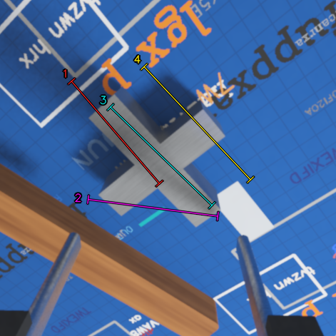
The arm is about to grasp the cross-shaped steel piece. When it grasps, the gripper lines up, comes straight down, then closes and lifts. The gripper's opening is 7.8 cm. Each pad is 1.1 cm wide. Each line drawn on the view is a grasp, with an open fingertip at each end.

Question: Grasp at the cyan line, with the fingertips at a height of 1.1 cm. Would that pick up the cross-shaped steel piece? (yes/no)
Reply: no
